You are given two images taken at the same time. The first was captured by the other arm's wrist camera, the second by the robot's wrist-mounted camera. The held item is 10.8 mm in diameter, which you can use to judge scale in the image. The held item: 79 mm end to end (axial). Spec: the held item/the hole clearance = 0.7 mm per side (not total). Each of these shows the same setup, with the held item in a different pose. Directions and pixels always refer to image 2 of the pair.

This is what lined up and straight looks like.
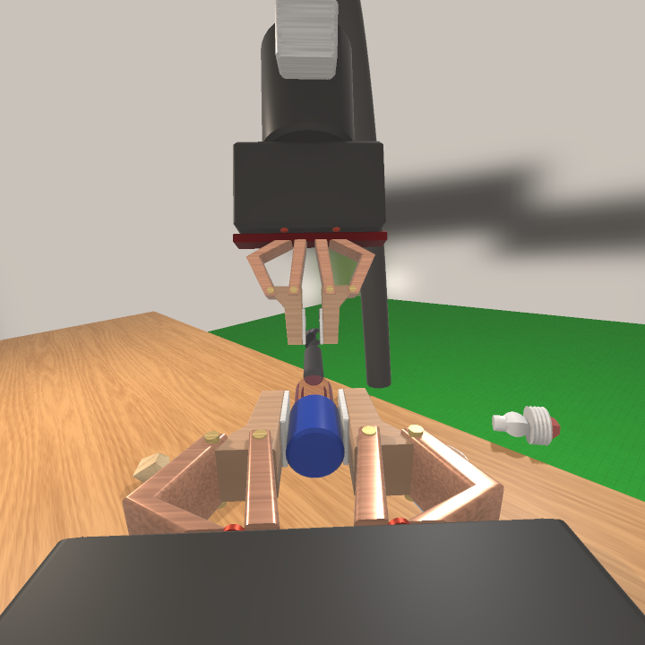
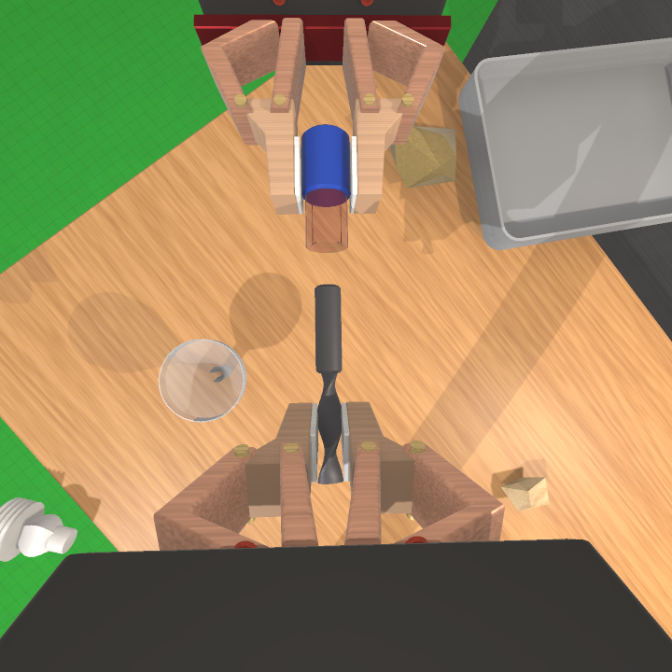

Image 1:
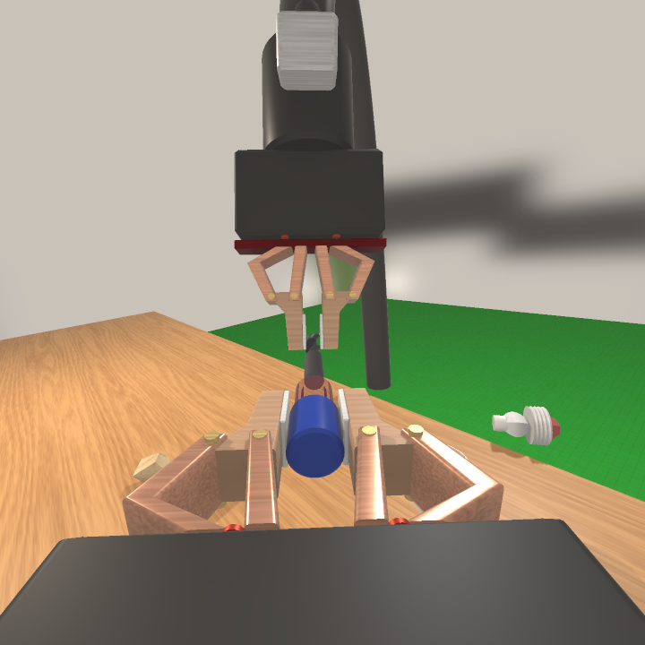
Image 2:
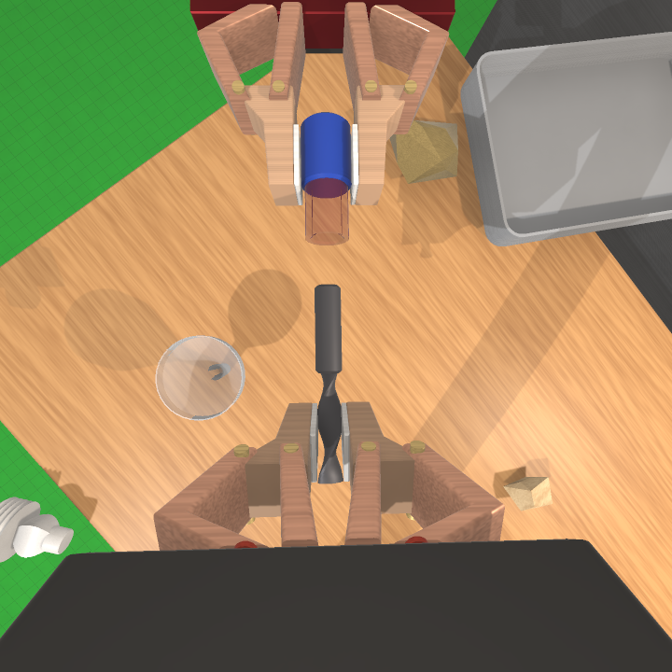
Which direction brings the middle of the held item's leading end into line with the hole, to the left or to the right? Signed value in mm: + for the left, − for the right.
-0.2
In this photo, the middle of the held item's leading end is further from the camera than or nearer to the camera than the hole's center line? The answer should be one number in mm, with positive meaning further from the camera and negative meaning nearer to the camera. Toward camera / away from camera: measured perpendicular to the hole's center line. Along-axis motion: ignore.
+3.5
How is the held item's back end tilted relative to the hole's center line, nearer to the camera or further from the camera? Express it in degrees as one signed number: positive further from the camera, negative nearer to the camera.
+1

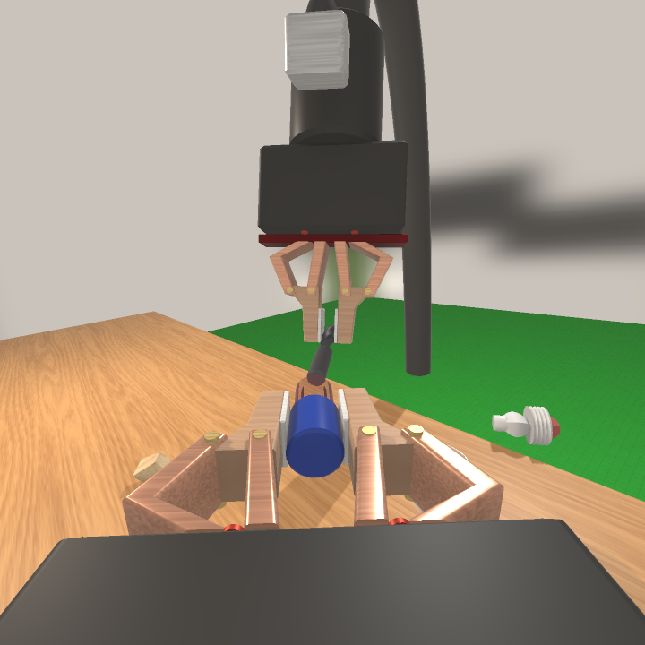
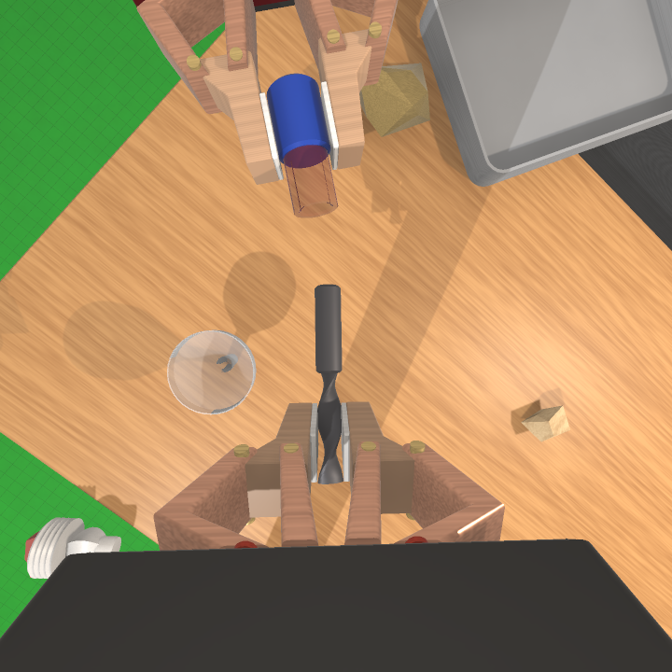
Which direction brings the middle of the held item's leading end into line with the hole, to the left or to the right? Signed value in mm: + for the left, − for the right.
-1.4
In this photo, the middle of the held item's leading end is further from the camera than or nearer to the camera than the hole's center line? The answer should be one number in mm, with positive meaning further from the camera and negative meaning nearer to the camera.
+6.9
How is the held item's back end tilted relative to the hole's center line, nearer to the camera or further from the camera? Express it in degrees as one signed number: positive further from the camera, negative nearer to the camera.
-5

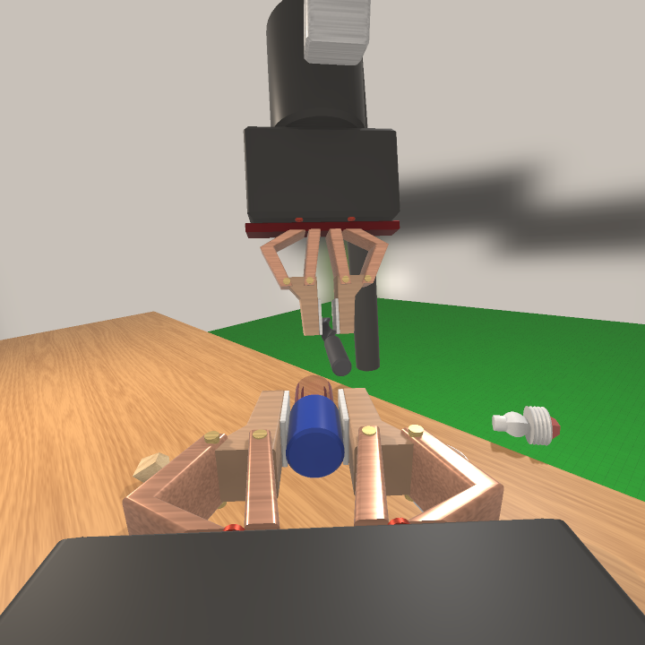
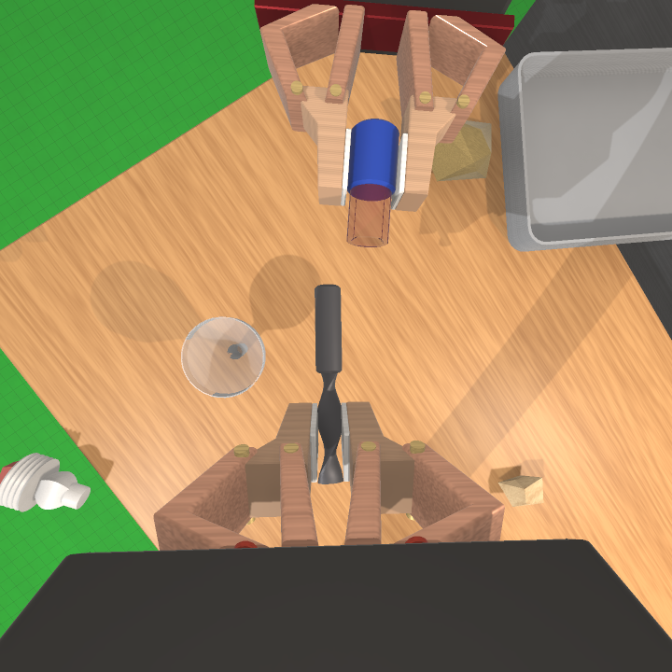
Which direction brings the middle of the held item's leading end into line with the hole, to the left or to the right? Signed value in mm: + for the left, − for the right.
-15.2
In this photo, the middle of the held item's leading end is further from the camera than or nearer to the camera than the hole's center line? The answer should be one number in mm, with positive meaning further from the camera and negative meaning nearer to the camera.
-3.5
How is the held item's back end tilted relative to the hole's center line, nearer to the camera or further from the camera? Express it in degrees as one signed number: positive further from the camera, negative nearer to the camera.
-3

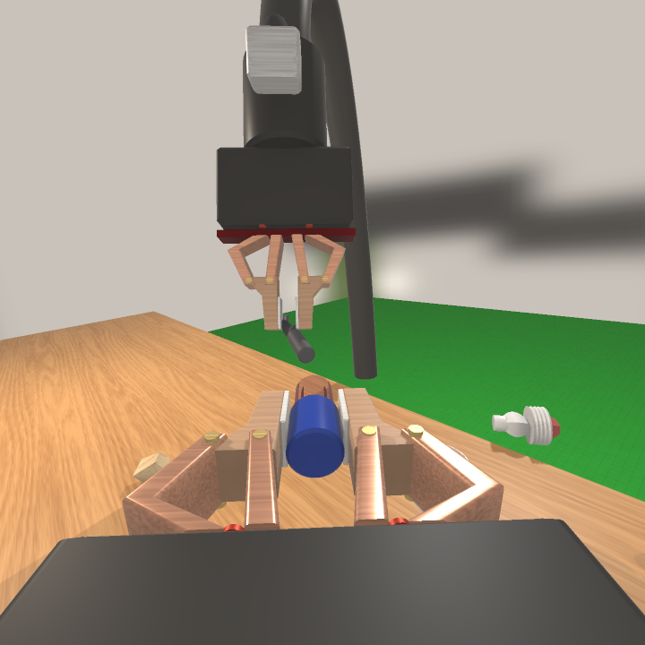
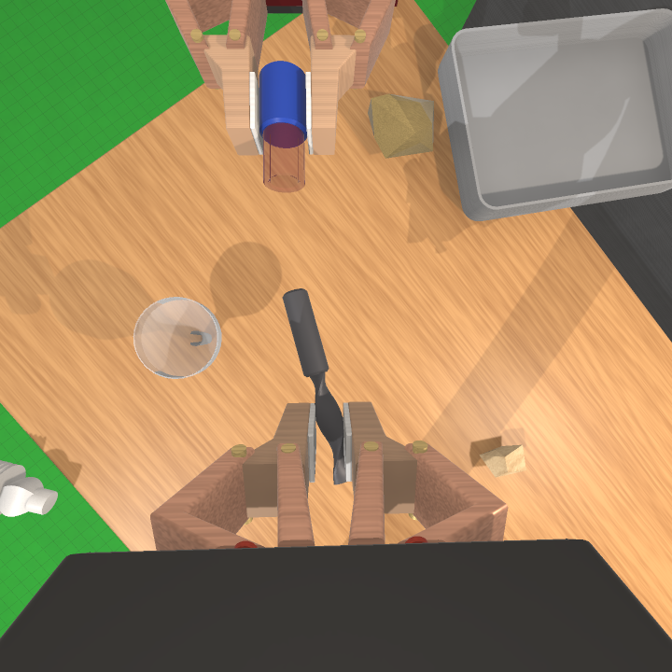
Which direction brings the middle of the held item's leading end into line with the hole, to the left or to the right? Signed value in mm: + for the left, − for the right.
+3.7
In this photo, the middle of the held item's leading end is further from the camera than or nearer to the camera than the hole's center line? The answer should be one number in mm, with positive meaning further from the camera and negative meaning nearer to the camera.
-0.5
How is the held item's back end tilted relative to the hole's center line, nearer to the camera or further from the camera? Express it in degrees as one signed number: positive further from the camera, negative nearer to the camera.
-4

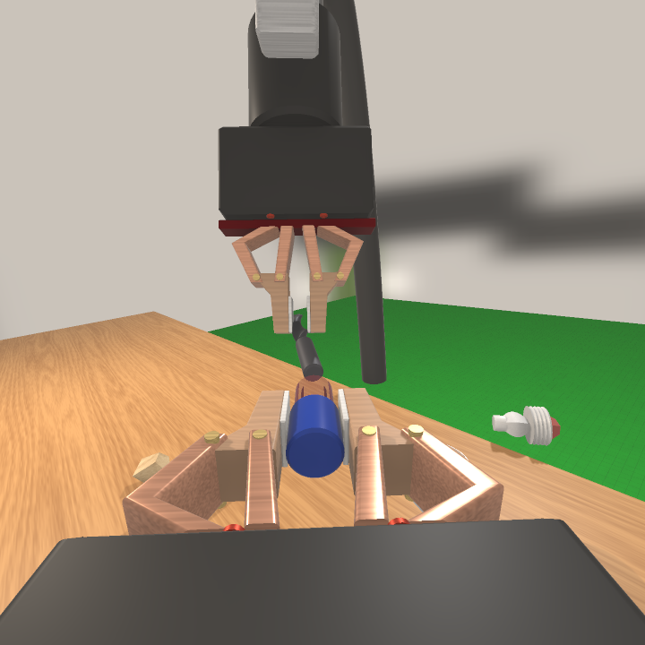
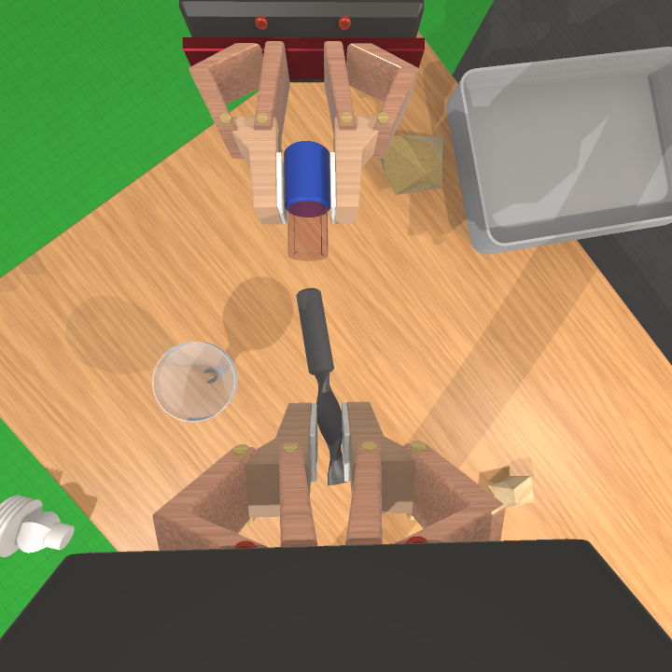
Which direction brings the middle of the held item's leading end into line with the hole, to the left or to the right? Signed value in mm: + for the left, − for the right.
-0.2
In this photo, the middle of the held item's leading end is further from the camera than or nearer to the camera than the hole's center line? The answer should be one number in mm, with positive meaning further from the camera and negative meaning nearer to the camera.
-2.1
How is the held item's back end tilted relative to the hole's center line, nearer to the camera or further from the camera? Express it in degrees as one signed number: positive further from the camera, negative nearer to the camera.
-7
